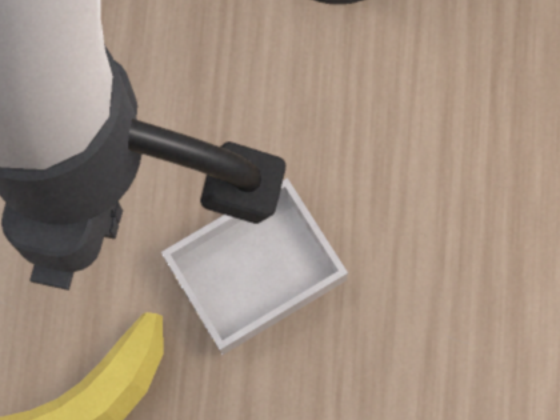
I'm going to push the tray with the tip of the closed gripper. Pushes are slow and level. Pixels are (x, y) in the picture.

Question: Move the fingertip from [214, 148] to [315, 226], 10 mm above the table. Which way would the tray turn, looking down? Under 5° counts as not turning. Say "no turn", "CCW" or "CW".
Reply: CW
